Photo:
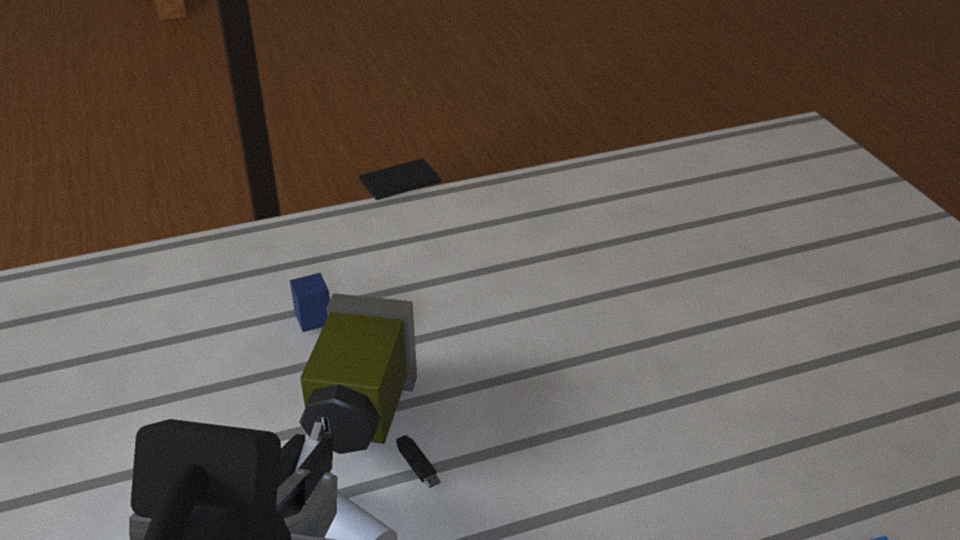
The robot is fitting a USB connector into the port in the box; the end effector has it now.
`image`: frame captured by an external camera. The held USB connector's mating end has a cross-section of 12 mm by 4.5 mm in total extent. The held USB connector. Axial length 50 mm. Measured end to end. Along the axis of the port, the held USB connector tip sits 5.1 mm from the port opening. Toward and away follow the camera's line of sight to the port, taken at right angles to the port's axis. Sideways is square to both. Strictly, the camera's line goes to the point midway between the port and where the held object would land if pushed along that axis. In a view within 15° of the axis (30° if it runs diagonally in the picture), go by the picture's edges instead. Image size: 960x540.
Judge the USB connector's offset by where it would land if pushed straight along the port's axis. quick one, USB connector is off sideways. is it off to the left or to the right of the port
to the left
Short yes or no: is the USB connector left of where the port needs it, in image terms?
Yes
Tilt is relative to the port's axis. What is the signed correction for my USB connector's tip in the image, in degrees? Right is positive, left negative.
4°
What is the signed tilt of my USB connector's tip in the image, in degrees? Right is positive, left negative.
-4°
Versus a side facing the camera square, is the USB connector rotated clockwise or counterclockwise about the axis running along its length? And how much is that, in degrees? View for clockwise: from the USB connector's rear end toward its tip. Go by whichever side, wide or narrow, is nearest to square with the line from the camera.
19 degrees counterclockwise
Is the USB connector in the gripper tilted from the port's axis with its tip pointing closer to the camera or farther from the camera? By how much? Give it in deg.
11 degrees closer
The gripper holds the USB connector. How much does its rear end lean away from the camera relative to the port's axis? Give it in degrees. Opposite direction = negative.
11
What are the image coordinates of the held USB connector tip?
(320, 427)
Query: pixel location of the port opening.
(324, 424)
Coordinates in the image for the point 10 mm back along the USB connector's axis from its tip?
(315, 442)
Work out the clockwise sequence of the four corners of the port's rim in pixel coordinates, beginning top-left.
(319, 416), (327, 417), (329, 432), (321, 431)
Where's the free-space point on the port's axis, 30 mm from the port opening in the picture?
(308, 463)
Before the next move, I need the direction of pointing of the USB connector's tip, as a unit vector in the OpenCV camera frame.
[0.17, -0.75, 0.64]
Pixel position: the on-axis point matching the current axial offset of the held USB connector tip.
(321, 431)
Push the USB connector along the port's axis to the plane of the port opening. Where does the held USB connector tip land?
(323, 421)
